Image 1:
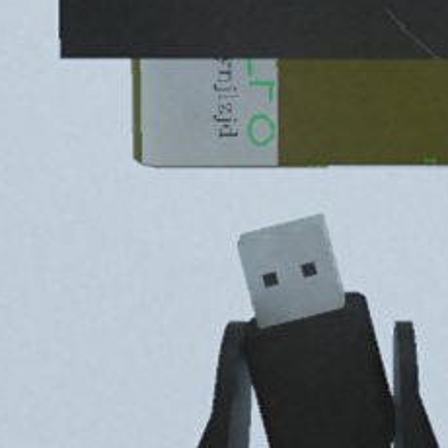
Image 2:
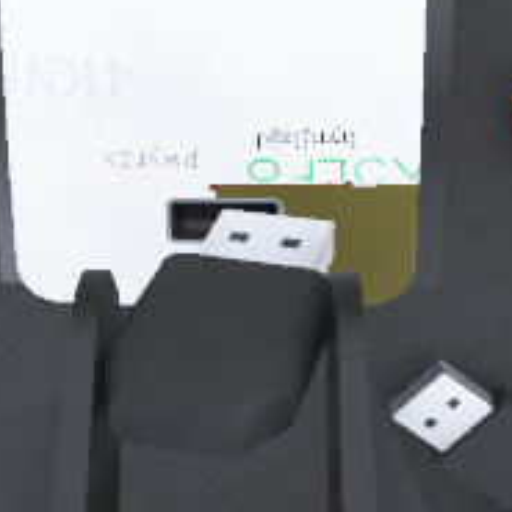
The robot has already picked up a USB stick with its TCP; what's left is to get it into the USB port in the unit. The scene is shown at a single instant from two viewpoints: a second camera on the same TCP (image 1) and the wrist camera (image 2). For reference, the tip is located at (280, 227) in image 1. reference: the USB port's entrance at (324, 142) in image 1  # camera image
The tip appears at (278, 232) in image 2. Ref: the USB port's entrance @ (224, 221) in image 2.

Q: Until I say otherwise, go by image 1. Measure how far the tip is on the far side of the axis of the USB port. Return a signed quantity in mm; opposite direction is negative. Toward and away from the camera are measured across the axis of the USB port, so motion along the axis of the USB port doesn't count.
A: 5.8

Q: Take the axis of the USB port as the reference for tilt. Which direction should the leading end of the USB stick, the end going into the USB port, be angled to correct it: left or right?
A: right

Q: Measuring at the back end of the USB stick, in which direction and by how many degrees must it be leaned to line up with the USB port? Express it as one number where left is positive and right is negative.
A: +14°

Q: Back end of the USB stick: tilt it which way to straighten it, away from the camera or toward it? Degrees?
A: Away from the camera, 3°

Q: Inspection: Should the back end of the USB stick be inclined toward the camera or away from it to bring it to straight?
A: The back end should be inclined 3° away from the camera.

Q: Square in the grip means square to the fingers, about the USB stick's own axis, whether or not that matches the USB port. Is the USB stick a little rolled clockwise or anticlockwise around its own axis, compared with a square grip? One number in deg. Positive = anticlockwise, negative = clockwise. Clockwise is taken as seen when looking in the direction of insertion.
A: 0

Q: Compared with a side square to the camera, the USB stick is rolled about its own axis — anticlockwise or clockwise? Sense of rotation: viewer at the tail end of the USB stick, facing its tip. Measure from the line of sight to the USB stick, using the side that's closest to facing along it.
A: anticlockwise
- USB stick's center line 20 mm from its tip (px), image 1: (317, 369)
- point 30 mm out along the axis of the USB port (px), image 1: (324, 370)
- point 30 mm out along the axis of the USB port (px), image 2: (215, 360)
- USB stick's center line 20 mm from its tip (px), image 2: (225, 333)
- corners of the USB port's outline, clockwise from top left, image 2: (170, 201), (278, 202), (278, 240), (171, 239)
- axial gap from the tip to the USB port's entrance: 13.1 mm
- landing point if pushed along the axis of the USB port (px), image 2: (277, 180)
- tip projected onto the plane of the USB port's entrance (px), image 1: (279, 132)

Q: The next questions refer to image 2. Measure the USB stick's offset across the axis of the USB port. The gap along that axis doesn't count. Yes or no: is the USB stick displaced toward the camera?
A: Yes

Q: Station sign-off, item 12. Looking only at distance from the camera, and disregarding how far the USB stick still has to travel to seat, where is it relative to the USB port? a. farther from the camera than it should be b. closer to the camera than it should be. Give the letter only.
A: b

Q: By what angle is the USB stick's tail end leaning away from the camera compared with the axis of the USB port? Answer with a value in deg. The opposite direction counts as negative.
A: 3
